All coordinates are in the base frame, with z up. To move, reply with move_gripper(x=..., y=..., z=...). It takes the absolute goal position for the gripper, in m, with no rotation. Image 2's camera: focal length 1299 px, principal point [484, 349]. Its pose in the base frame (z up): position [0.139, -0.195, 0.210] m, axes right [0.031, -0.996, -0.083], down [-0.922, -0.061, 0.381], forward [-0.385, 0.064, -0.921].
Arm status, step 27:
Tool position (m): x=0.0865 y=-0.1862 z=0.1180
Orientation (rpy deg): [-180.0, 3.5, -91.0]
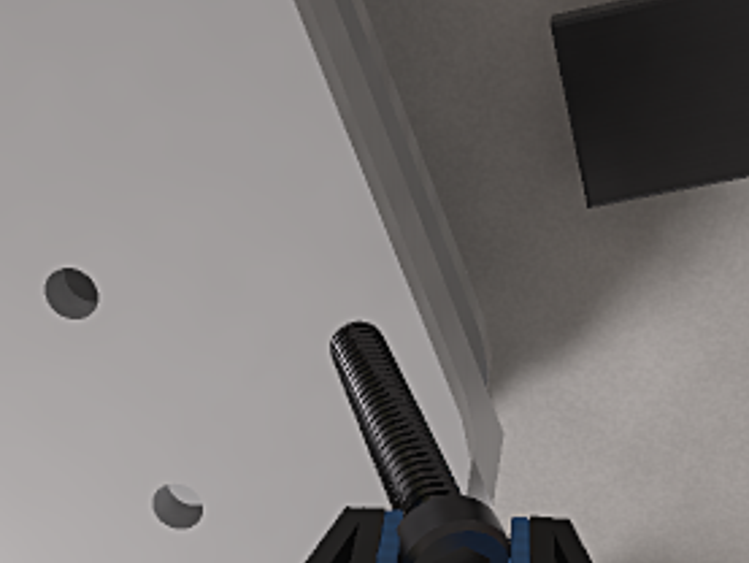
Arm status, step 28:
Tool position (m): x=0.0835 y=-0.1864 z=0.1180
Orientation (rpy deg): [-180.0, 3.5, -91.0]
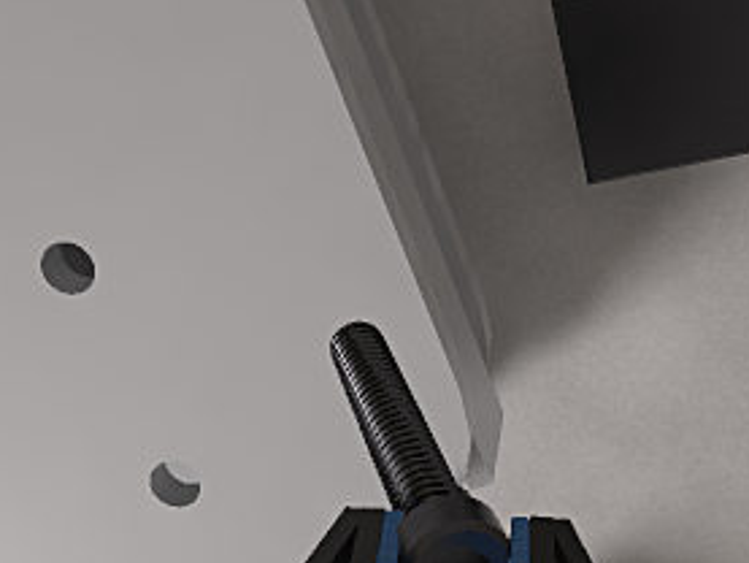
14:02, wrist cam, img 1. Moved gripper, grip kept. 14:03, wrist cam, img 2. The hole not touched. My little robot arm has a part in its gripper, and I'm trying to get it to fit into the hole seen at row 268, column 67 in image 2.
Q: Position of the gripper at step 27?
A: x=0.0865 y=-0.1862 z=0.1180

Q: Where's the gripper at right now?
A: x=0.0835 y=-0.1864 z=0.1180

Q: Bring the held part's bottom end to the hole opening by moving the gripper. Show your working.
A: Now at x=0.0835 y=-0.1864 z=0.1180
Move by x=0.0031 y=0.0346 z=-0.0099
x: 0.0835 + 0.0031 = 0.0866
y: -0.1864 + 0.0346 = -0.1518
z: 0.1180 - 0.0099 = 0.1081
Answer: move_gripper(x=0.0866, y=-0.1518, z=0.1081)

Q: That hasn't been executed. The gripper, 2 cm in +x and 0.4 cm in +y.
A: move_gripper(x=0.1035, y=-0.1824, z=0.1180)
